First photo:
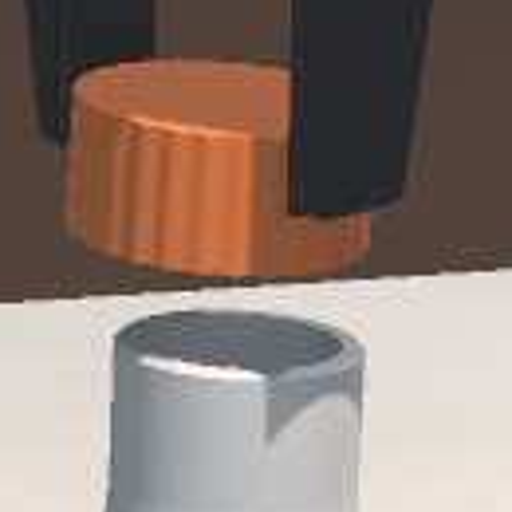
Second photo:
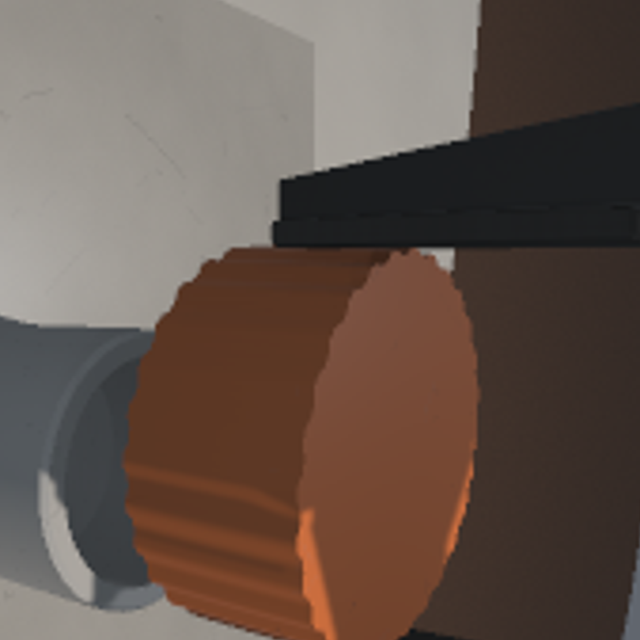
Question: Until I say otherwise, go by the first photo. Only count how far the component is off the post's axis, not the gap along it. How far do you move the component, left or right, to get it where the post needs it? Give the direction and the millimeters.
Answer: 3.3 mm right
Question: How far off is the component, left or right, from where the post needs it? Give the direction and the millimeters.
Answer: 3.3 mm left
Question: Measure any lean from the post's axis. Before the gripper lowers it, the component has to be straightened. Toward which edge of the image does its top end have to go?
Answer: Left
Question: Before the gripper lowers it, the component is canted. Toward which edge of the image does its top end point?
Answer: Right
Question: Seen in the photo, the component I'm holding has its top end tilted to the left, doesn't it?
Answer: No
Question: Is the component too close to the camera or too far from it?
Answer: Too far
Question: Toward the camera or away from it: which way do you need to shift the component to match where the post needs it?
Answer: Toward
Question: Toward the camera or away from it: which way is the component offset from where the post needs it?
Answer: Away
